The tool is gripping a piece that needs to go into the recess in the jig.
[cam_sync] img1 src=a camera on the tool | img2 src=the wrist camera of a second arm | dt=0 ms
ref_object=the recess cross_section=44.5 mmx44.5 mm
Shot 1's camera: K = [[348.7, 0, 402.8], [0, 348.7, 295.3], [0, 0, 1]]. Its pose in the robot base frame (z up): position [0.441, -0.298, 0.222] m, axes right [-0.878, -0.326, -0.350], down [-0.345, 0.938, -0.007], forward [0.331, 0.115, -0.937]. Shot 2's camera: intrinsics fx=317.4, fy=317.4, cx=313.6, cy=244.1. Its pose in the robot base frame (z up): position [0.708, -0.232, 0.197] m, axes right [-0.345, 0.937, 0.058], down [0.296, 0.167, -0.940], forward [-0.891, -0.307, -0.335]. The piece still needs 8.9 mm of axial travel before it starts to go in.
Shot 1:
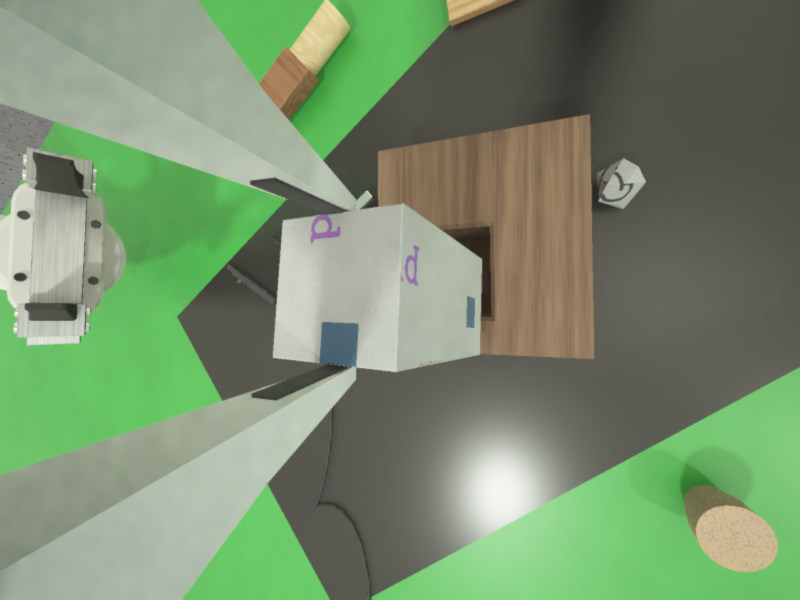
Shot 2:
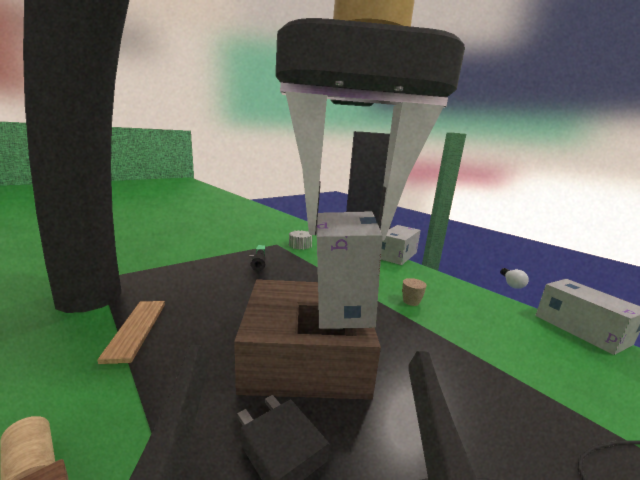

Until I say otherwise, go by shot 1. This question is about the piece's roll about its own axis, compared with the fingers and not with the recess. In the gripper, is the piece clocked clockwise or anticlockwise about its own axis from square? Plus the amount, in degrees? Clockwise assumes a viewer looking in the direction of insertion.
0°
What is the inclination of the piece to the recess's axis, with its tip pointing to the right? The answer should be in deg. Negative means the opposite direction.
+7
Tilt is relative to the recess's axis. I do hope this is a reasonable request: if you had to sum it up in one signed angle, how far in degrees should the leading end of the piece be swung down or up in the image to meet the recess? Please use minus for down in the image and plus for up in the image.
+5°
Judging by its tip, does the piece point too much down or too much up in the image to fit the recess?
down
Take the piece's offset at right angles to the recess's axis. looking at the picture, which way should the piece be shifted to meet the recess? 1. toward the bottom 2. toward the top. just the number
2
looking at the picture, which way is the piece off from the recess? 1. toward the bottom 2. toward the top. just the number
1
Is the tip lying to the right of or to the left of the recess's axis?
Left
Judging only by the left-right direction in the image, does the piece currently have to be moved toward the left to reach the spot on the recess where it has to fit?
No
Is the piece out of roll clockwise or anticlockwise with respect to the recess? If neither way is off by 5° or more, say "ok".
ok
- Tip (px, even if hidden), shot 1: (436, 305)
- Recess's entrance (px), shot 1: (445, 272)
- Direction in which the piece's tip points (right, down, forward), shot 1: [0.46, 0.09, 0.88]
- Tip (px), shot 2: (345, 310)
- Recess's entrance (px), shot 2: (324, 317)
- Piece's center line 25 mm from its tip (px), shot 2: (345, 285)
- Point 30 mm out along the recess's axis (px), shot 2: (327, 285)
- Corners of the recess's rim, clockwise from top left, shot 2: (298, 303), (347, 305), (354, 334), (297, 332)
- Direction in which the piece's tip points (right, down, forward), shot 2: [0.03, 0.89, 0.45]
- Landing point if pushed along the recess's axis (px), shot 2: (344, 319)
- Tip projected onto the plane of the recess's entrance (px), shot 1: (441, 305)
